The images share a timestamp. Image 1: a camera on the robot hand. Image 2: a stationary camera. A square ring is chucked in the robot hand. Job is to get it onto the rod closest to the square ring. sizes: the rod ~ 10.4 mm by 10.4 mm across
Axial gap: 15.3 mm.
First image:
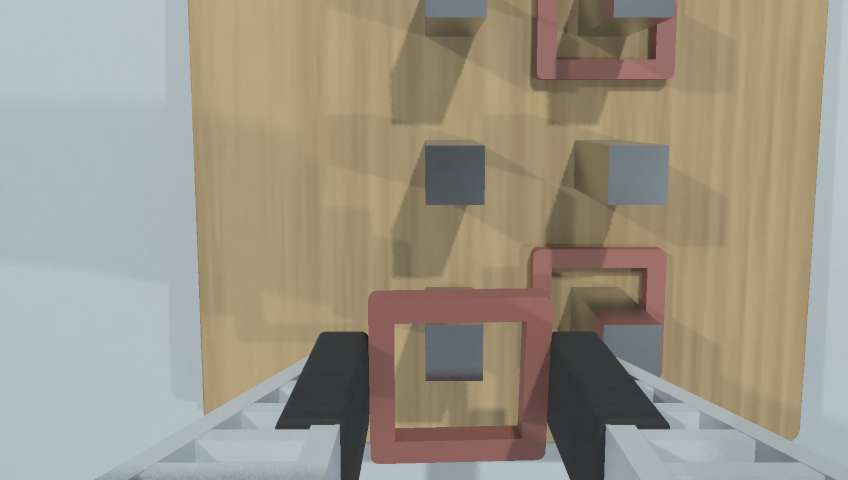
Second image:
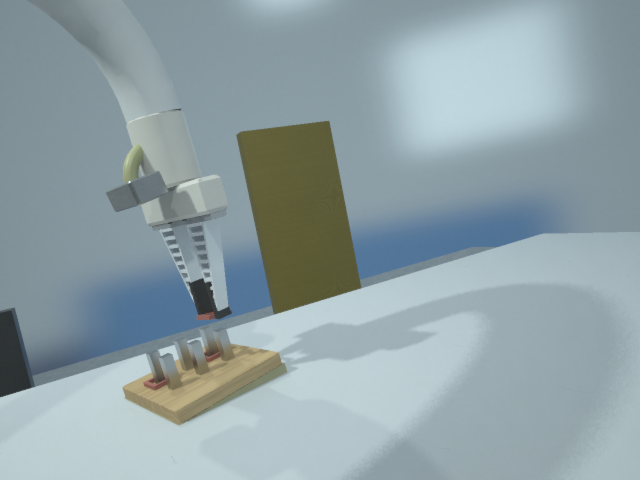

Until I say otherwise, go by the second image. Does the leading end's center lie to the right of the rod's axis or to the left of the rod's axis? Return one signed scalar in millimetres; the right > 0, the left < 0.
-1

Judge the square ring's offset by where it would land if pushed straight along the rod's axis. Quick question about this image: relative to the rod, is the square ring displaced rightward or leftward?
It's displaced leftward.

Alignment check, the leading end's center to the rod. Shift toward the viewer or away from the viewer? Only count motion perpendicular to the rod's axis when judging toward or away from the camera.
away

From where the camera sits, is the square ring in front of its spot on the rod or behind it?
in front

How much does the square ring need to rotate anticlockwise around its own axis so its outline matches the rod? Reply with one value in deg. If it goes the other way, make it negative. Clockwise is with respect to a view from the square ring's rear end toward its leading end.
0

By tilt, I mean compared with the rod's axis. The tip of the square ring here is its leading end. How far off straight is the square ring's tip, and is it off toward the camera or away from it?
7°, toward the camera

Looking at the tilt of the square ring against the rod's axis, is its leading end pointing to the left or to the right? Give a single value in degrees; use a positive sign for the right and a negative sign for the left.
-7
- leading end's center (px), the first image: (457, 370)
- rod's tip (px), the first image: (454, 352)
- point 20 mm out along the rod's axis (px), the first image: (458, 388)
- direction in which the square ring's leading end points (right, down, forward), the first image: [-0.05, -0.30, 0.95]
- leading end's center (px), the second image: (214, 317)
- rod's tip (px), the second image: (219, 329)
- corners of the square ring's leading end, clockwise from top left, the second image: (196, 320), (219, 313), (232, 313), (209, 320)
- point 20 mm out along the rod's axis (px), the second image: (214, 312)
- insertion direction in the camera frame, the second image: [0.25, 0.96, 0.14]
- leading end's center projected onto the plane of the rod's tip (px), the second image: (218, 330)
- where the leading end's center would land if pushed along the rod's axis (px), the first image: (454, 345)
